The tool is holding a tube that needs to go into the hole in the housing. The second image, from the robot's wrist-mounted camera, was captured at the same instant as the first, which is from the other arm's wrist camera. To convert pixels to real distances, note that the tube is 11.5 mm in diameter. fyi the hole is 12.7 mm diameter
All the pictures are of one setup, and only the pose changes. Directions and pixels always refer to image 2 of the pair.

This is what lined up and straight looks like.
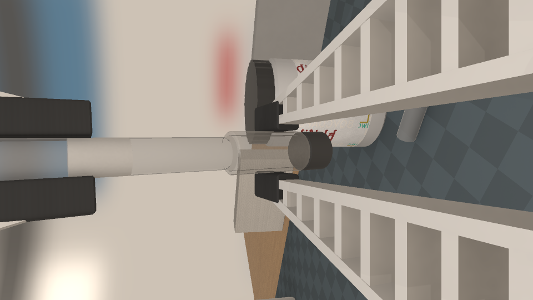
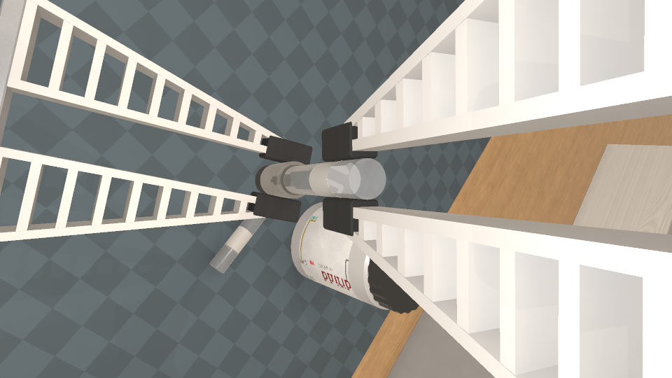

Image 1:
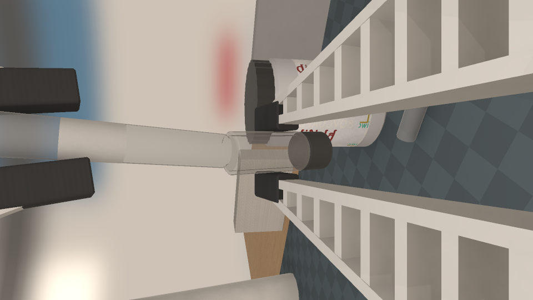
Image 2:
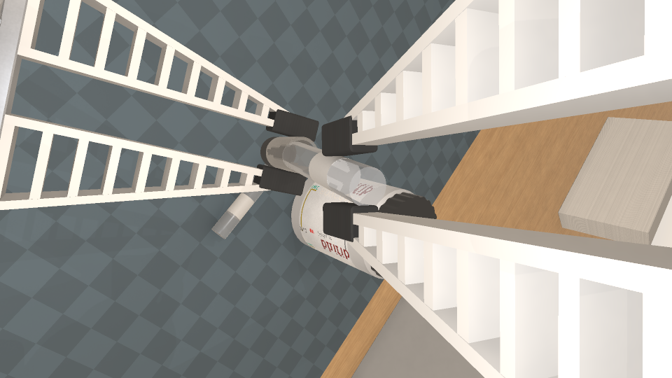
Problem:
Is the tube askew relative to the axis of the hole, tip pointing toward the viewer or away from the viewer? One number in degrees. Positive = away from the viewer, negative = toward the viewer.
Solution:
-1

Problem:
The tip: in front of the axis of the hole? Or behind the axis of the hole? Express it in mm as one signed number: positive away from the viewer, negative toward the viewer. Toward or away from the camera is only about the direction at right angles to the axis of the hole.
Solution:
-4.0

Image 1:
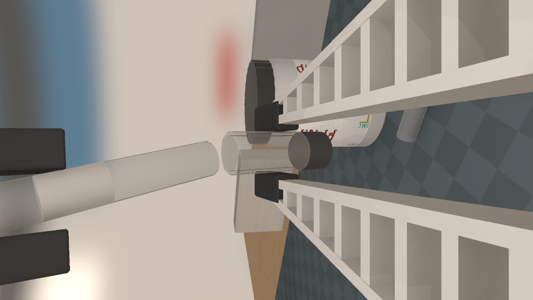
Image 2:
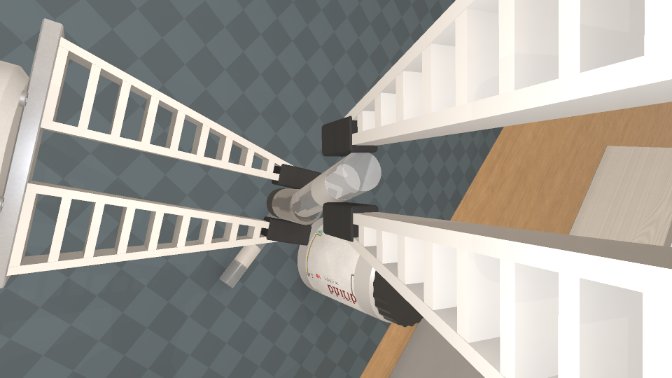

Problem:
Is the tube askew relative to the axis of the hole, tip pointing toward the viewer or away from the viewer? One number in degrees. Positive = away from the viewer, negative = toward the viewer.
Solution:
6

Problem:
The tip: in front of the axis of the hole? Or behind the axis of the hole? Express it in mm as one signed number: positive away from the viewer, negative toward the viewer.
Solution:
-4.7
